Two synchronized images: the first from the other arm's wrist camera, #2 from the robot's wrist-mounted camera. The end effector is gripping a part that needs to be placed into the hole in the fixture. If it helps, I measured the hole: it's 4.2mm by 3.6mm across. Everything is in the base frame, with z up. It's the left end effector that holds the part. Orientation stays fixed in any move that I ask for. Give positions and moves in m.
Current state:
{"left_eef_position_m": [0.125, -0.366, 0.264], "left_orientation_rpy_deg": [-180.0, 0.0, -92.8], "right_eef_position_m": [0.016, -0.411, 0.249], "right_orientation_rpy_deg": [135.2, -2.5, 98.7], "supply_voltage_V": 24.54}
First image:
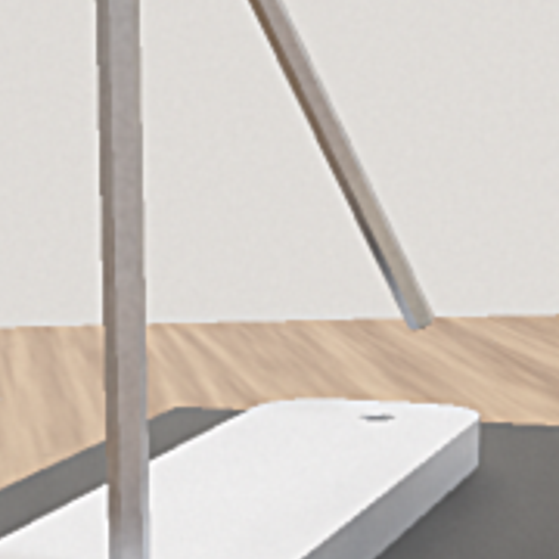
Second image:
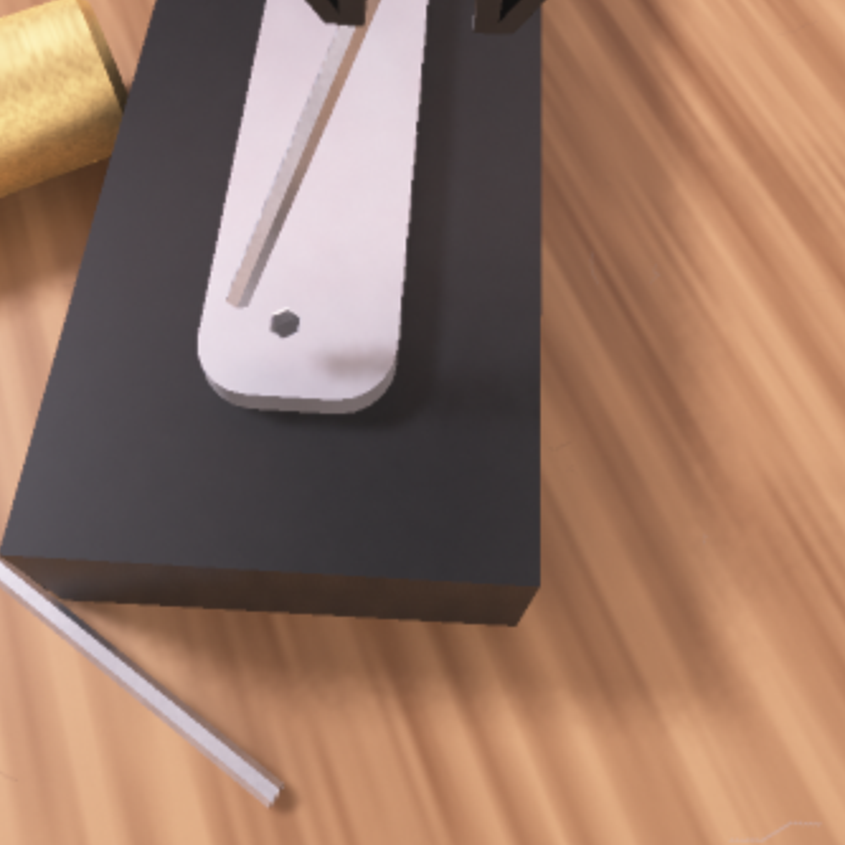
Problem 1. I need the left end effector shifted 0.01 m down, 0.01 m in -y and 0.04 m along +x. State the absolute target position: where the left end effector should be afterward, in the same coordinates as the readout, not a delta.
[0.165, -0.376, 0.254]
